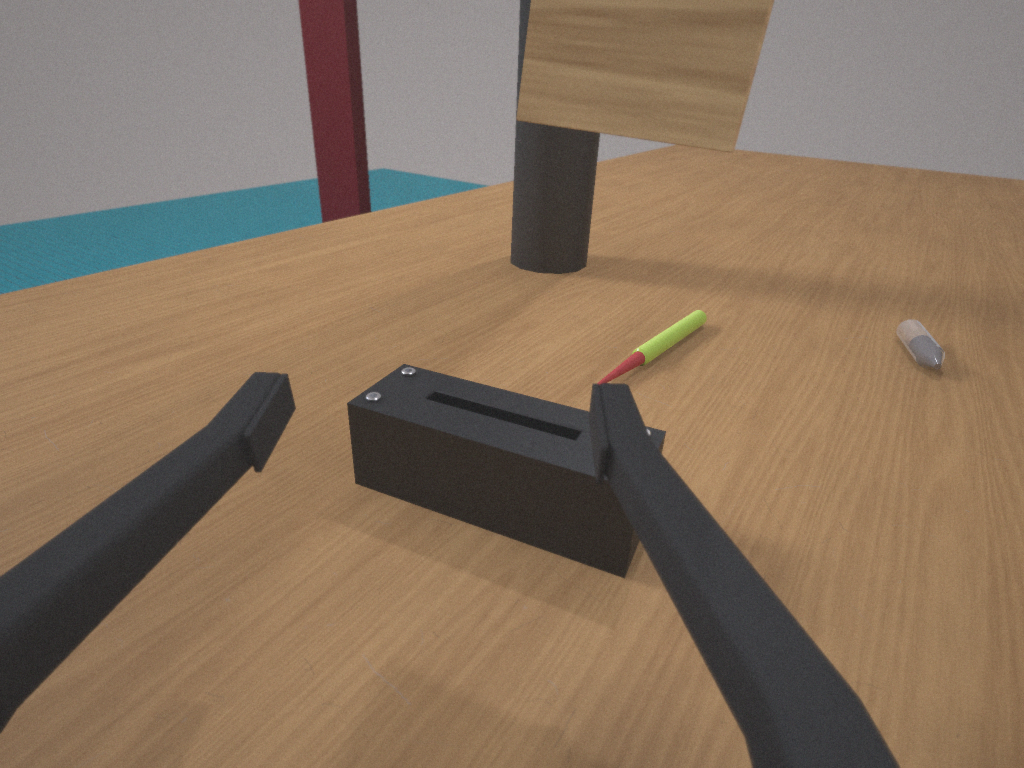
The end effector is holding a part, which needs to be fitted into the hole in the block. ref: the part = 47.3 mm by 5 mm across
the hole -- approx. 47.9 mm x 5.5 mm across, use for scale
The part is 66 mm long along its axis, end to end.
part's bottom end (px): (619, 135)
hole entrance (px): (501, 413)
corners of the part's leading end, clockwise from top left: (516, 120), (525, 121), (733, 152), (730, 152)
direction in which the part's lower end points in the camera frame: [-0.13, 0.90, 0.41]
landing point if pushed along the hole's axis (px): (584, 438)
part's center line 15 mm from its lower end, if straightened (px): (628, 55)
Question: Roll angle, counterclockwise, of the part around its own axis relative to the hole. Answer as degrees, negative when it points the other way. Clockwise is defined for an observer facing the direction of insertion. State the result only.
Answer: -2.7
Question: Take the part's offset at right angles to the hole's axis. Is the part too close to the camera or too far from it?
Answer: Too close
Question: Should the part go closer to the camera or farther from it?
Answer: Farther
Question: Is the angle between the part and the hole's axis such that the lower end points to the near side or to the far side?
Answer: near side
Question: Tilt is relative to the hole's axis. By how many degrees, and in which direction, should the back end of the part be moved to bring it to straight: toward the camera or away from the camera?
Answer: 4.3°, toward the camera
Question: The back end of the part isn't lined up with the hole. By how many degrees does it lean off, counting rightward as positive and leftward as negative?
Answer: +4.9°
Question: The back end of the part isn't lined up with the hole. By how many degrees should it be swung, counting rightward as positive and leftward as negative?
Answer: -4.9°
